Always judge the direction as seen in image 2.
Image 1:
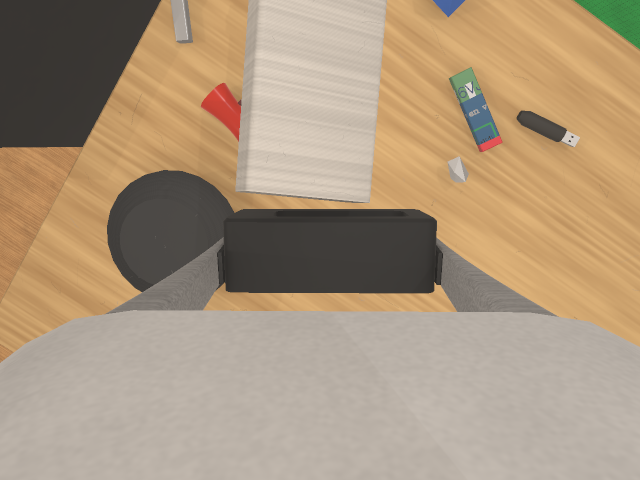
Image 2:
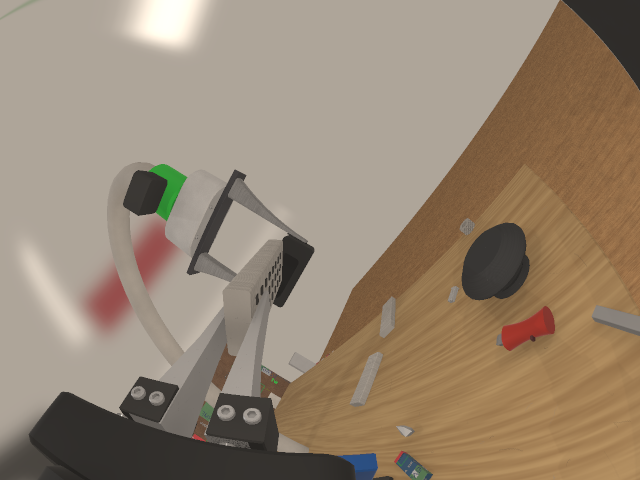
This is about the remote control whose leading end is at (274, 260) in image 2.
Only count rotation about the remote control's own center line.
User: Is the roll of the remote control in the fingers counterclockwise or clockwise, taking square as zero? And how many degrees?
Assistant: 3.9° clockwise
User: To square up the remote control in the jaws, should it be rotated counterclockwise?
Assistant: Yes
